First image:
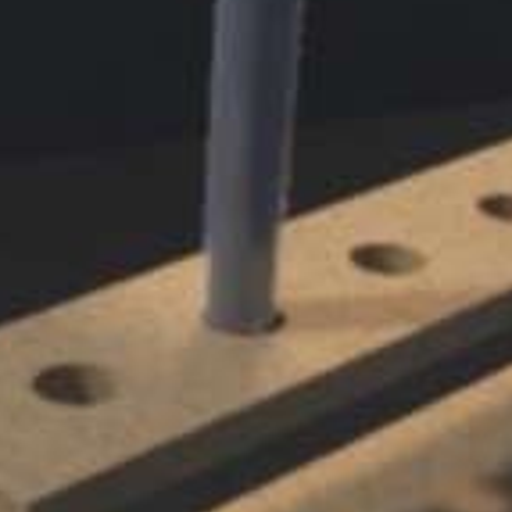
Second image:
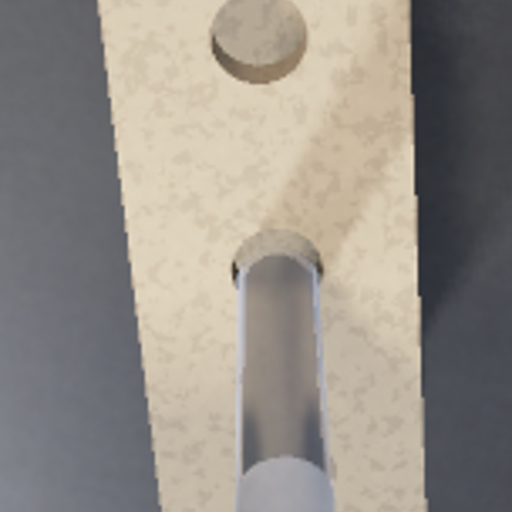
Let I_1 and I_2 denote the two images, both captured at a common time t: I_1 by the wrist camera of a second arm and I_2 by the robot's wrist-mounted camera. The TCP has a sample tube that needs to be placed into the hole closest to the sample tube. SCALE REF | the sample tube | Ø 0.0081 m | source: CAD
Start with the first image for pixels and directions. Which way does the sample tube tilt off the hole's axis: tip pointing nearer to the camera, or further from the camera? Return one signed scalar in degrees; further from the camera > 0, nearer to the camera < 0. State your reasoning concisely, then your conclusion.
Tip at (238, 318)
20 mm back along its center line: (251, 131)
If it were straight, that would be at (251, 131)
The difference has a component of 0.0 px nearer to the camera
At about 3.53 px/mm, that's 0.0 / 3.53 = 0.0 mm
Its rear end leans asin(0.0 / 20) = 0° that way
Final answer: 0
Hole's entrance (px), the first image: (243, 317)
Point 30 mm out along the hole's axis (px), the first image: (263, 28)
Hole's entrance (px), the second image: (276, 269)
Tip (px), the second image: (277, 278)
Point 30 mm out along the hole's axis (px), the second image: (281, 427)
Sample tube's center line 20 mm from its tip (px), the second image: (280, 378)
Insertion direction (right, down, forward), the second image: [-0.01, -0.53, 0.85]
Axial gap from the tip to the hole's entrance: 0.1 mm
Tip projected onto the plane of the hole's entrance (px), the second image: (277, 277)
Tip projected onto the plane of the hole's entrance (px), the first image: (238, 319)
